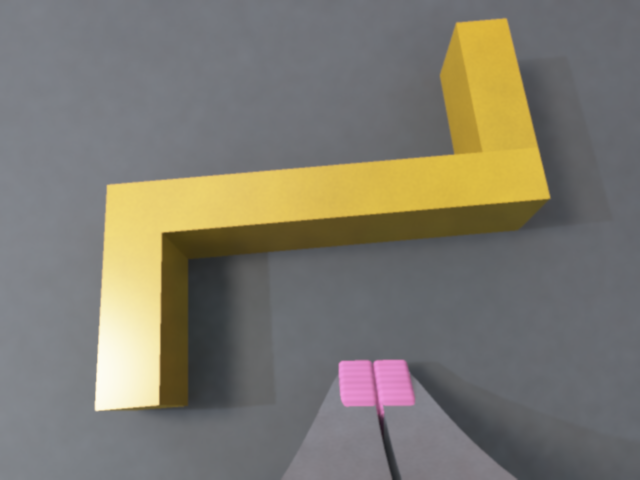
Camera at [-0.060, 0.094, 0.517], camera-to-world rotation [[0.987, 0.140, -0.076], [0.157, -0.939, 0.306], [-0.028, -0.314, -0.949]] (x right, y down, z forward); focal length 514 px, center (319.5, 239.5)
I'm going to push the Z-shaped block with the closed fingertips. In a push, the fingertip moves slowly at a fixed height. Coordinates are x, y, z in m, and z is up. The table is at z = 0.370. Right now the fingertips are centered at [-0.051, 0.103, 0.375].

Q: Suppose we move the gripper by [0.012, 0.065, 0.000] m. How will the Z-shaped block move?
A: It slides, and turns counterclockwise by about 20° (seen from above).
